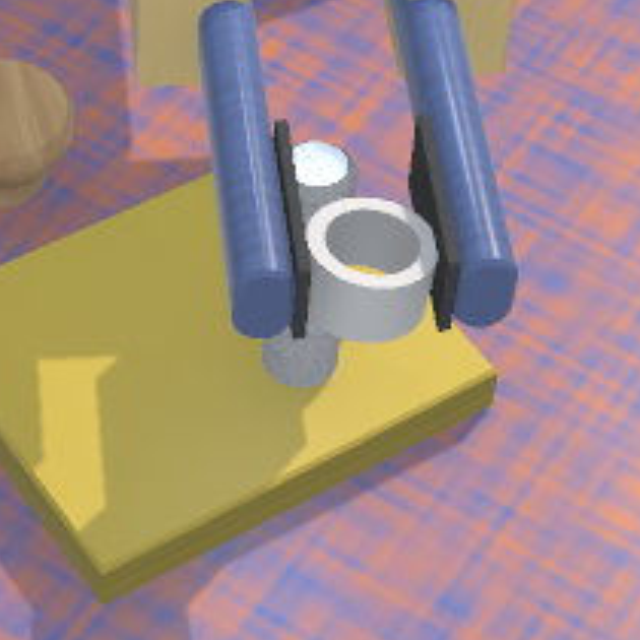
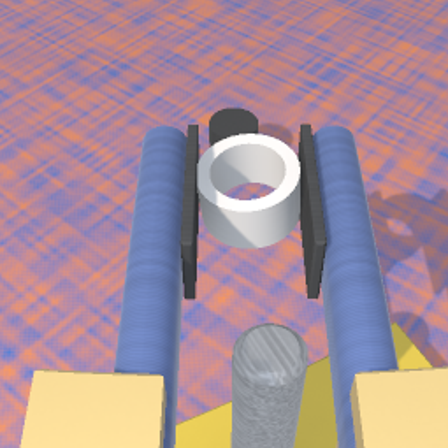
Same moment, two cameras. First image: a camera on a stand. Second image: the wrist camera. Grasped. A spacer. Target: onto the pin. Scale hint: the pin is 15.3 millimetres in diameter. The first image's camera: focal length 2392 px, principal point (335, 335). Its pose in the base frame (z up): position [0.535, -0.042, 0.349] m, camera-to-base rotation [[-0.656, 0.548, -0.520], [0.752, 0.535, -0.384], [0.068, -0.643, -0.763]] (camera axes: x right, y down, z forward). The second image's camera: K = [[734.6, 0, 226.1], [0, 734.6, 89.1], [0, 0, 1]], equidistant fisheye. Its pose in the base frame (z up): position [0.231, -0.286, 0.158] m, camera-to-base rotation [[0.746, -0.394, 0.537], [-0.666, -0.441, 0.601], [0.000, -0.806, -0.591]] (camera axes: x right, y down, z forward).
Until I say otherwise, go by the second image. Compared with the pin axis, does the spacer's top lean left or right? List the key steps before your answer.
Leading end at (251, 209)
10 mm back along its center line: (248, 180)
If it were straight, that would be at (252, 177)
The difference has a component of 3.7 px left
At about 4.56 px/mm, that's 3.7 / 4.56 = 0.8 mm
Its top leans asin(0.8 / 10) = 5° that way, so its leading end points right
Answer: Left
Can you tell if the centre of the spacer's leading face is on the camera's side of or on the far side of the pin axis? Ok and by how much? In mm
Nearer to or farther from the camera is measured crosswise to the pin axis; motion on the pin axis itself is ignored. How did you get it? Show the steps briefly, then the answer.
The second image: leading end at (251, 209), pin at (271, 348)
The first image: leading end at (361, 298), pin at (317, 163)
Let g be the gap along the axis, d the offset away from the second image's camera, and s the offset to the right in the second image
s ≈ -5.7 mm
In the second image it looks 31.2 mm out along the axis: 0.55 g + 0.83 d + 0.03 s = 31.2
In the first image it looks -22.4 mm out along the axis: 0.7 g - 0.71 d - 0.08 s = -22.4
Solving: g = 3.4 mm, d = 35.5 mm
Answer: 35.5 mm to the far side
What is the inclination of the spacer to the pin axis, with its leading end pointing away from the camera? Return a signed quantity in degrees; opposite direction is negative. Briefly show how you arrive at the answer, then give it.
If it were straight, the spacer would be seen about 44° from end-on
It's seen about 39° from end-on
Its top leans 44 - 39 = 5° towards the camera, so its leading end points away from the camera
Answer: 5
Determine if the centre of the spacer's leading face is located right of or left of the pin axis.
Left
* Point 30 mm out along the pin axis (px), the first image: (328, 43)
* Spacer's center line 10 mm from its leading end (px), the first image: (369, 255)
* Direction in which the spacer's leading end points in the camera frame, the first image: [-0.14, 0.71, 0.69]
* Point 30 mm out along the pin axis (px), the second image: (278, 250)
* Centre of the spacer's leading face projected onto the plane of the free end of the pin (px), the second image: (251, 219)
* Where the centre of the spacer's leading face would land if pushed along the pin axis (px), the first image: (359, 310)
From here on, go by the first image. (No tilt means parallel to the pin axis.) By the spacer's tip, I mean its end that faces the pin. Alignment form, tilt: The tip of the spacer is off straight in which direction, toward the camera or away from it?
The tip is off straight by 6° toward the camera.
